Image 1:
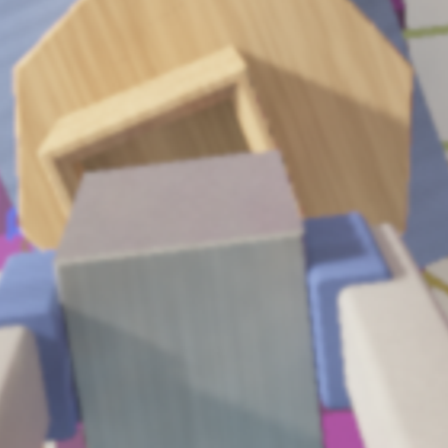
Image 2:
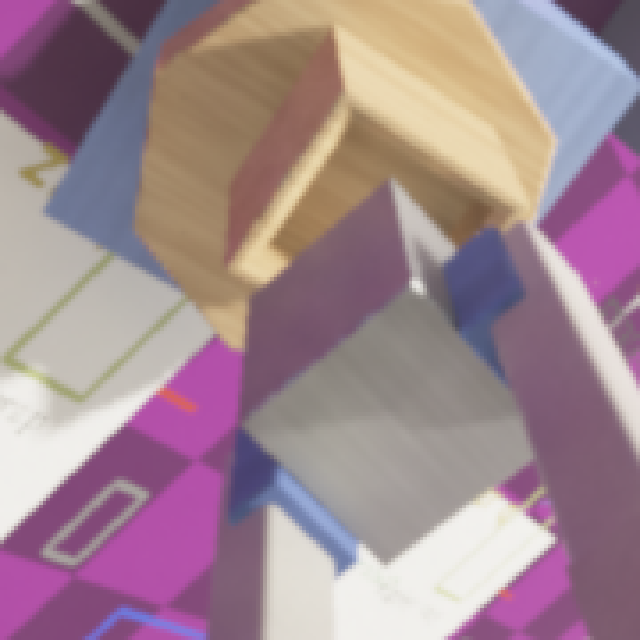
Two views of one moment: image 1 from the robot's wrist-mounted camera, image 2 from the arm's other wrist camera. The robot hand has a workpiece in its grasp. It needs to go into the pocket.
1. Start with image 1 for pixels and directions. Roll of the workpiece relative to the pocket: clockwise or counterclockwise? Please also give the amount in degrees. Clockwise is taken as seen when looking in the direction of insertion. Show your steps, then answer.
Across its leading end, its midline runs from [99, 264] to [287, 241]
Matched to the pocket, that would run from [106, 287] to [281, 218]
So it's rolled about 15° clockwise
Final answer: 15 degrees clockwise
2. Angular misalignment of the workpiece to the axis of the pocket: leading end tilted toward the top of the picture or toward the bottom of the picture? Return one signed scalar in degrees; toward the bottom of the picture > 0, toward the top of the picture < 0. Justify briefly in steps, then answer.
Leading end at [193, 253]
30 mm back along its center line: [193, 338]
If it were straight, that would be at [198, 322]
The difference has a component of 16.3 px toward the bottom of the picture
At about 9.31 px/mm, that's 16.3 / 9.31 = 1.8 mm
Its rear end leans asin(1.8 / 30) = 3° that way, so its leading end points toward the top of the picture
Final answer: -3
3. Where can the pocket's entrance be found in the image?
[183, 212]
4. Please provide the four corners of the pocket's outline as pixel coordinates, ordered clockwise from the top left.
[69, 166], [231, 98], [295, 256], [138, 320]
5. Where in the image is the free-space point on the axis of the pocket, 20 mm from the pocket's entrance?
[185, 243]
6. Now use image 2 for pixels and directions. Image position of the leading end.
[379, 303]
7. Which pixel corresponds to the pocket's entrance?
[376, 238]
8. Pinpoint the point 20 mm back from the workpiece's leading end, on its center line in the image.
[389, 366]
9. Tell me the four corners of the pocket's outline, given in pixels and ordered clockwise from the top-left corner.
[353, 123], [496, 214], [397, 345], [257, 263]
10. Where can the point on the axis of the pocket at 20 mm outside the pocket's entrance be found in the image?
[387, 296]
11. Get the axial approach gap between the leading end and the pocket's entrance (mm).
22.2
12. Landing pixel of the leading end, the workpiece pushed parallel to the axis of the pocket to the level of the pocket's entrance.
[368, 238]
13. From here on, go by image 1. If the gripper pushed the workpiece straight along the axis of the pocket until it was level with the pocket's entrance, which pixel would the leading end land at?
[190, 216]
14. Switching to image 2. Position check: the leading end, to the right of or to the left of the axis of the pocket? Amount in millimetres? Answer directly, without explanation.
1.2 mm left
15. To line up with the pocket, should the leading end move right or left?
right
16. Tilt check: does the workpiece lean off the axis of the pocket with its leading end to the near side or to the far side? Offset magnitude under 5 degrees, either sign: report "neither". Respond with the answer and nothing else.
neither
